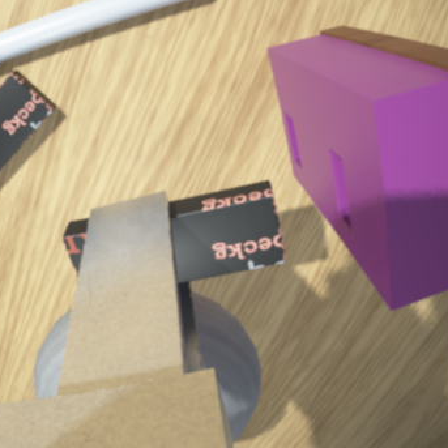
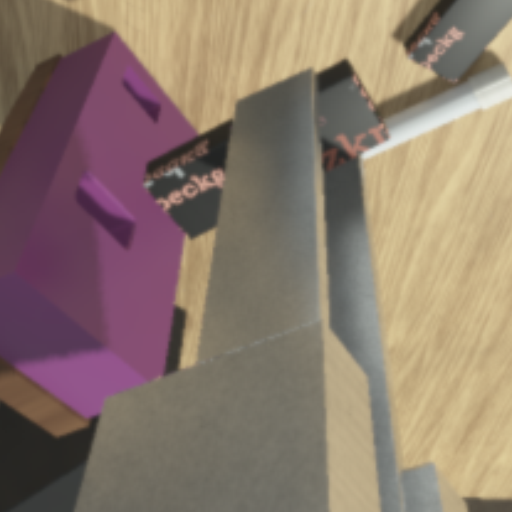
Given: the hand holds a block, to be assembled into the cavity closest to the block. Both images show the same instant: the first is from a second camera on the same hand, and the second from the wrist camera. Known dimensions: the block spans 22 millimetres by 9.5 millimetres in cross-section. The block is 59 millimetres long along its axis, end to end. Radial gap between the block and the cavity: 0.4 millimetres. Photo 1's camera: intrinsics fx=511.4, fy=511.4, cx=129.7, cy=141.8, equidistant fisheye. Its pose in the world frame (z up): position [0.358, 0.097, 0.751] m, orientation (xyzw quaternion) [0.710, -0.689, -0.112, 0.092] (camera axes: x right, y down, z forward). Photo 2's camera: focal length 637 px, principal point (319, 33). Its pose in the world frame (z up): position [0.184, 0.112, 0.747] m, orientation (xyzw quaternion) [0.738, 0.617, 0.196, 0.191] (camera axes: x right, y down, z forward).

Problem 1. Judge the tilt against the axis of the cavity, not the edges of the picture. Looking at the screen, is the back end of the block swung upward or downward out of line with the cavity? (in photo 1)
upward
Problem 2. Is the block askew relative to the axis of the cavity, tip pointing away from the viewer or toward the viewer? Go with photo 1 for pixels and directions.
Toward
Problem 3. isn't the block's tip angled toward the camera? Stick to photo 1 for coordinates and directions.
yes
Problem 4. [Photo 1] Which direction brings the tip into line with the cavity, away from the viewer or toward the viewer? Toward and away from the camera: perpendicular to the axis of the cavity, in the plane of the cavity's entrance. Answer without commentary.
Away
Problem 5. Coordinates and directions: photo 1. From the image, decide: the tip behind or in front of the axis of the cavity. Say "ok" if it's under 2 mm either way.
In front
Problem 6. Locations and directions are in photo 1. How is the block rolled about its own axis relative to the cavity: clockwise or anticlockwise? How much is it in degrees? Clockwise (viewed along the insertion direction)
Clockwise, 3 deg
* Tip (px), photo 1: (278, 221)
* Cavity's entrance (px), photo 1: (340, 191)
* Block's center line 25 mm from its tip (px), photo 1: (189, 239)
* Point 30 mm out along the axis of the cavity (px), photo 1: (242, 219)
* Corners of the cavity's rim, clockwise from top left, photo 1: (329, 149), (341, 160), (351, 233), (339, 218)
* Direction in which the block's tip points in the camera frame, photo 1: [0.95, -0.22, -0.22]
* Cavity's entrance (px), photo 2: (107, 210)
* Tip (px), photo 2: (168, 202)
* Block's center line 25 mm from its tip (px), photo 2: (252, 158)
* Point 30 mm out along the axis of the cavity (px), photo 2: (201, 170)
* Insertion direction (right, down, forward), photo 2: [-0.89, 0.41, 0.20]
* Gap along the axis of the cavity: 20.9 mm
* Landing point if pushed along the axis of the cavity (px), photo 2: (101, 230)
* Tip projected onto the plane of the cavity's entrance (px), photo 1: (349, 200)
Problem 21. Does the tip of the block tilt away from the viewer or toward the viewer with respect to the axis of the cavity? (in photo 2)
Toward
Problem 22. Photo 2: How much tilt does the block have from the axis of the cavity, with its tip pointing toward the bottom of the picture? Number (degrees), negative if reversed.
4
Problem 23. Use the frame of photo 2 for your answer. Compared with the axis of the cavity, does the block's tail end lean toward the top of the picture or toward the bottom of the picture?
Up
